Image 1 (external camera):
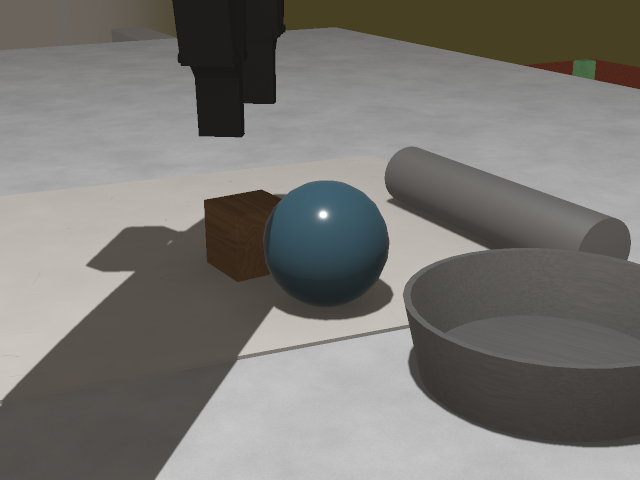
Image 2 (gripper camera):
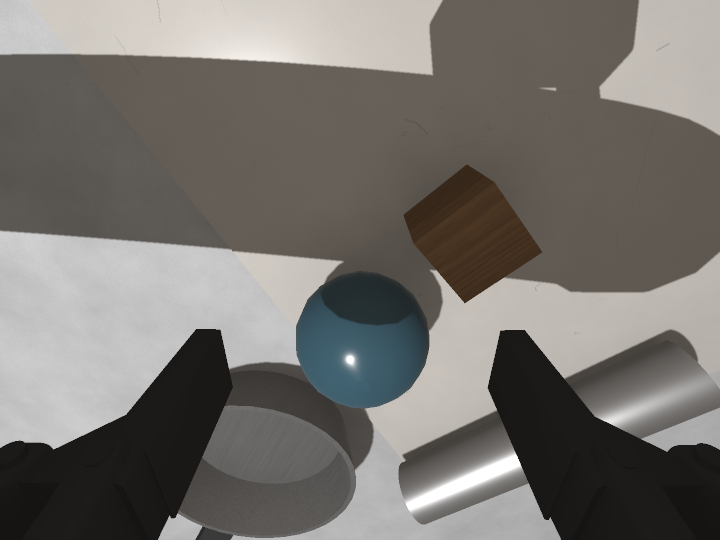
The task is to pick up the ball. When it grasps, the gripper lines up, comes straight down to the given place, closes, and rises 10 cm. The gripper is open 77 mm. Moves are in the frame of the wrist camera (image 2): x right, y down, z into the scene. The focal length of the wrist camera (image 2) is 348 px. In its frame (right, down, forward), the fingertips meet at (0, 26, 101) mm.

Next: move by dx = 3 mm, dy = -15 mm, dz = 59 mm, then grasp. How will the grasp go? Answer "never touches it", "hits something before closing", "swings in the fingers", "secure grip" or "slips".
slips

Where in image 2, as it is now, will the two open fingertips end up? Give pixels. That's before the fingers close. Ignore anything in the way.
(282, 293) and (450, 294)

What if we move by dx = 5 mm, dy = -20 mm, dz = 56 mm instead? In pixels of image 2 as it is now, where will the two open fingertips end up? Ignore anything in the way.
(284, 282) and (456, 283)

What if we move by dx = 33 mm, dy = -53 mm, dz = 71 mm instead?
(349, 215) and (504, 215)

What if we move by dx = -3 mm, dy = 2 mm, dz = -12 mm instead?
(199, 378) and (500, 379)

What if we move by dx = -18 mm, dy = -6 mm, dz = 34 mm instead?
(214, 320) and (414, 320)
